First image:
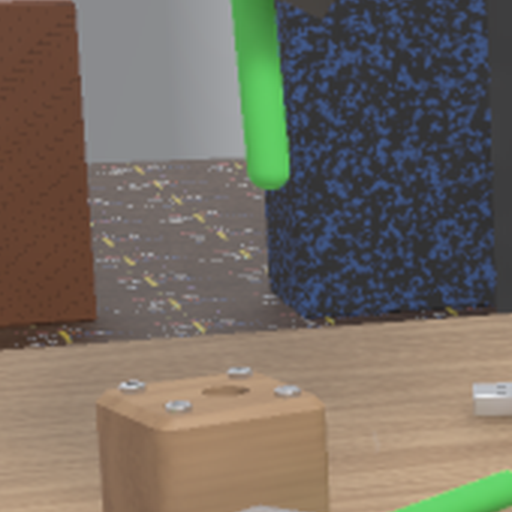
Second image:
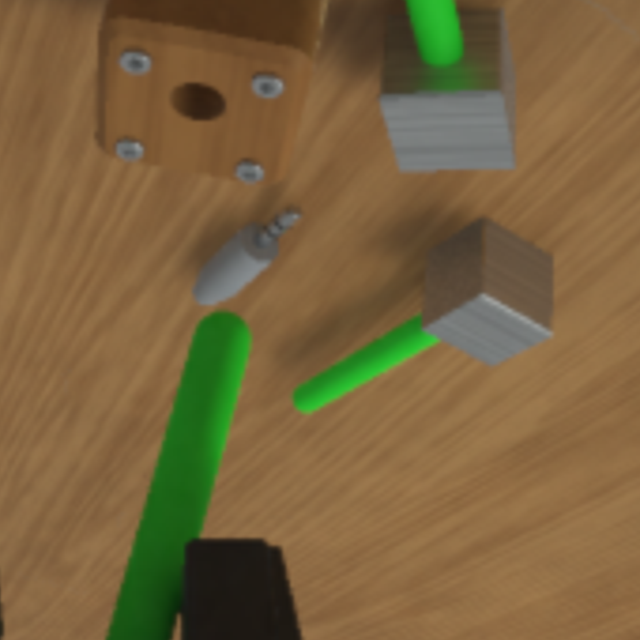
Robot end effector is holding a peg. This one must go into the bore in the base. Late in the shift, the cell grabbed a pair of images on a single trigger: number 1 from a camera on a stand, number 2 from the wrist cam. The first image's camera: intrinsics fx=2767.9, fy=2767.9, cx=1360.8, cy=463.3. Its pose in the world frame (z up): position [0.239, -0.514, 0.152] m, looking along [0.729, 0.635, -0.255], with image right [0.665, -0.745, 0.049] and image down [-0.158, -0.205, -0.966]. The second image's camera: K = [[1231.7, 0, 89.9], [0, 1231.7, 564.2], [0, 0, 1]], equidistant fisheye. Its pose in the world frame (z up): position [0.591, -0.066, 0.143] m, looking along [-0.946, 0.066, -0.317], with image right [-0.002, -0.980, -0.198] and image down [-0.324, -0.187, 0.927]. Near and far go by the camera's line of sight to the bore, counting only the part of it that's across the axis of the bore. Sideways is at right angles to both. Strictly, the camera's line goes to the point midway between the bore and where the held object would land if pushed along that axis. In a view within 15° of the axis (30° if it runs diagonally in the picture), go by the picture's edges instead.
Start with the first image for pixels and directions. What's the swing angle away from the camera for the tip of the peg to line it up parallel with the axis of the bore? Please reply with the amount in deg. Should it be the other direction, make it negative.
4
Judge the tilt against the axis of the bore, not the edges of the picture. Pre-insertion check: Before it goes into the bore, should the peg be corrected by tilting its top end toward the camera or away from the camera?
Its top end should be tilted 4° toward the camera.
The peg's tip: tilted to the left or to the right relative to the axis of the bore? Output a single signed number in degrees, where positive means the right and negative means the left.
2
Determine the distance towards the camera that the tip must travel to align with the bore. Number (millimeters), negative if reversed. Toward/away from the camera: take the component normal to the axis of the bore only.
-5.6
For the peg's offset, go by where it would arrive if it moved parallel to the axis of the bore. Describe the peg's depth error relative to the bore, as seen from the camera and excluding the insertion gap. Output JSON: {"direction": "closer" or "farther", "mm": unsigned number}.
{"direction": "closer", "mm": 5.6}
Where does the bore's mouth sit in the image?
(225, 391)
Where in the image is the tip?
(270, 189)
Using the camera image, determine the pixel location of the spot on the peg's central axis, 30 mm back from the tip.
(253, 11)
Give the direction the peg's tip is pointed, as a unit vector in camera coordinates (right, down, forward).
[0.01, 0.98, 0.21]
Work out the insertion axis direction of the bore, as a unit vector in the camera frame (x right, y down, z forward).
[-0.05, 0.97, 0.25]
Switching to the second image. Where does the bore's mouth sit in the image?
(197, 102)
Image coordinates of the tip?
(228, 316)
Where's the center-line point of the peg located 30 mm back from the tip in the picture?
(164, 549)
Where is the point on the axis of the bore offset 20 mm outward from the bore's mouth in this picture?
(173, 217)
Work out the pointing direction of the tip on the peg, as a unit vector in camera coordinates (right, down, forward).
[0.27, -0.91, 0.31]
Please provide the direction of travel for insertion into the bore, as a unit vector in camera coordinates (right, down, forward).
[0.20, -0.93, 0.32]
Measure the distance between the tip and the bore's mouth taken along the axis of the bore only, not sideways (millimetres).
36.3 mm
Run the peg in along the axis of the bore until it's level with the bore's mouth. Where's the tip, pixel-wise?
(268, 87)
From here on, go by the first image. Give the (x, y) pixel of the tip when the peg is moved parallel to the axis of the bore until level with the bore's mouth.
(281, 396)
